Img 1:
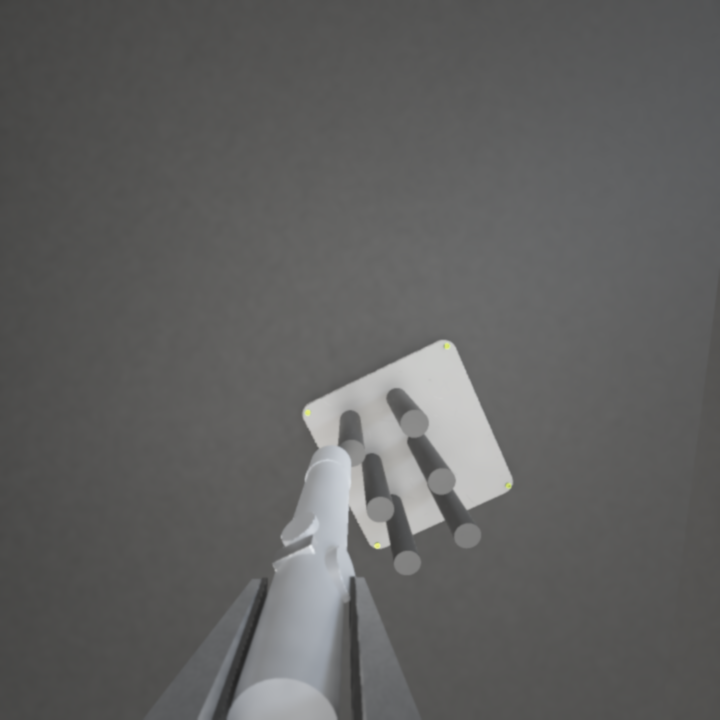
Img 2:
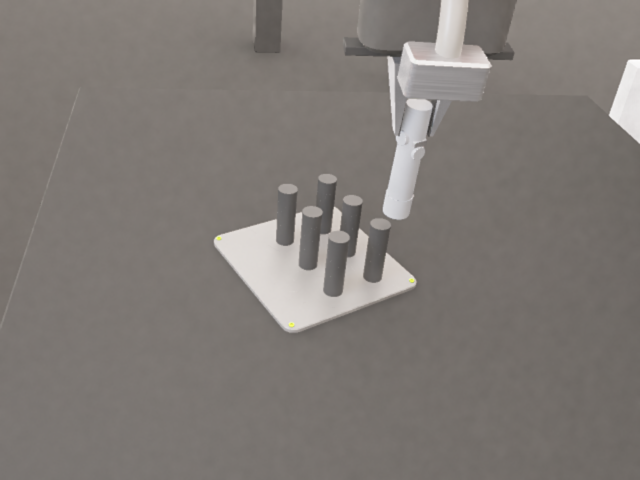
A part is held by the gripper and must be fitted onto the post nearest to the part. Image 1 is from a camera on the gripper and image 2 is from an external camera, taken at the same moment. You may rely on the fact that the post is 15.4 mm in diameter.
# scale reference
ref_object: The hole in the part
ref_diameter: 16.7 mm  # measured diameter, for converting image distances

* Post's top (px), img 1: [351, 453]
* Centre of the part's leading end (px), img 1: [331, 464]
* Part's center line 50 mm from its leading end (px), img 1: [317, 540]
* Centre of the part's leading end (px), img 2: [395, 211]
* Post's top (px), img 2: [380, 223]
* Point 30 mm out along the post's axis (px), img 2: [385, 189]
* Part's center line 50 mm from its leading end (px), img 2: [408, 154]
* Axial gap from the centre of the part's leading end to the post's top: 11.1 mm
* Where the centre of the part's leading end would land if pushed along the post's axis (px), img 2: [393, 223]
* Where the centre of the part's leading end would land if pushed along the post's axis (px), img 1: [332, 453]
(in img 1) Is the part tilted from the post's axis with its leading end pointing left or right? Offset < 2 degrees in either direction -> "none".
none
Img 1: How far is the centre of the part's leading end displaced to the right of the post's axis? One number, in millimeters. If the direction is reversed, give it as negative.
-10.2
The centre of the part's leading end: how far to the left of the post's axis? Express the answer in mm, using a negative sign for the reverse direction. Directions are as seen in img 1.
+10.2
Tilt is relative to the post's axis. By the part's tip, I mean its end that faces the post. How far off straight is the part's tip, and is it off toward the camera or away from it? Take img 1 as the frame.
3.6°, away from the camera
